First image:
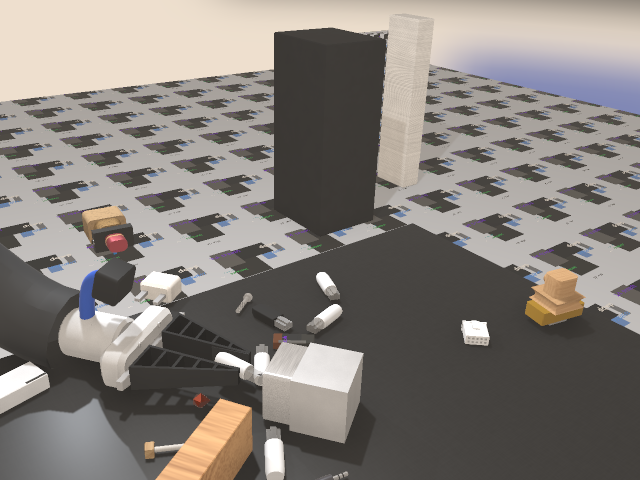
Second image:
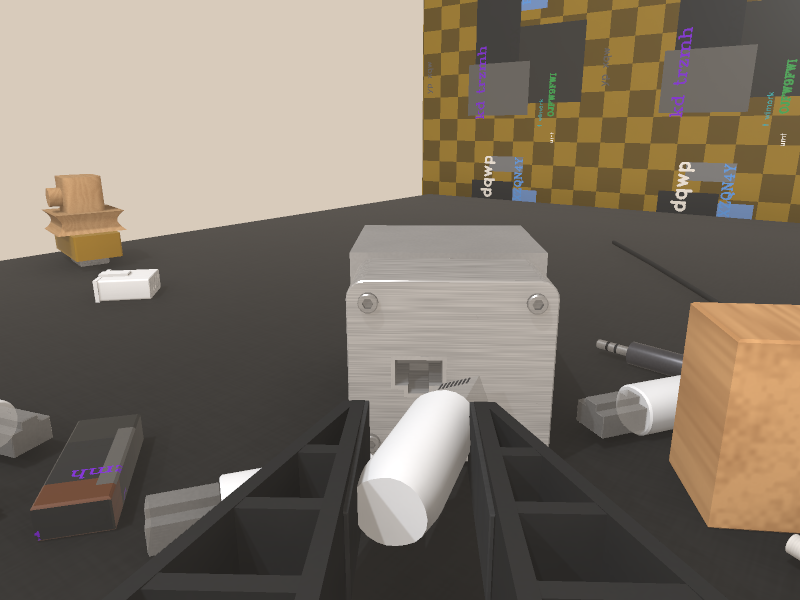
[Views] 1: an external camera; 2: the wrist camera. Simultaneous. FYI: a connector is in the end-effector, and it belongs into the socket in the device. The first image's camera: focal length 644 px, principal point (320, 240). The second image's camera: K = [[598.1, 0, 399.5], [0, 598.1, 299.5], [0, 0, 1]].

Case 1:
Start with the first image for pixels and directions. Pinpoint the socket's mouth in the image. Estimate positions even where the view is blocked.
(276, 373)

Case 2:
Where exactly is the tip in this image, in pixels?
(262, 379)

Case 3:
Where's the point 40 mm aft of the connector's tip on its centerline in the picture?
(227, 362)

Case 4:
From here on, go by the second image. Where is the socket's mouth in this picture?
(418, 372)

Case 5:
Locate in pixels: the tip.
(461, 392)

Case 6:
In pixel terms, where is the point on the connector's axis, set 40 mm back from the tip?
(406, 482)

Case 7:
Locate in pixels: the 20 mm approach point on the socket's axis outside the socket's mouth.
(418, 409)

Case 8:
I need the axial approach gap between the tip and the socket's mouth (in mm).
9 mm

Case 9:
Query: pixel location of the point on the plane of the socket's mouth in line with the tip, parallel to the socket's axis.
(458, 376)

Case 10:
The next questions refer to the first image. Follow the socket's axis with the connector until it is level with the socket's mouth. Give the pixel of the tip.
(272, 381)

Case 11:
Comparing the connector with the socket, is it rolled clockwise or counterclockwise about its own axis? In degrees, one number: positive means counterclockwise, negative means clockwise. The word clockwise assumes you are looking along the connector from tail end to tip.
21

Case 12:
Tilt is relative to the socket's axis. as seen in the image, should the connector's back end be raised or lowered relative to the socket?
it should be lowered.

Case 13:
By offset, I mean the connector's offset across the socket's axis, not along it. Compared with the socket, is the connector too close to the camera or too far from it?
Too close

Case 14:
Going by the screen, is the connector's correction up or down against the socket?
The correction is up on the screen.

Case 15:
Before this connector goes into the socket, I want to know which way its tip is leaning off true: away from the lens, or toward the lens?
Toward the lens

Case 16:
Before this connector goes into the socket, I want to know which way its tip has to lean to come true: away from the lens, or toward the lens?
Away from the lens
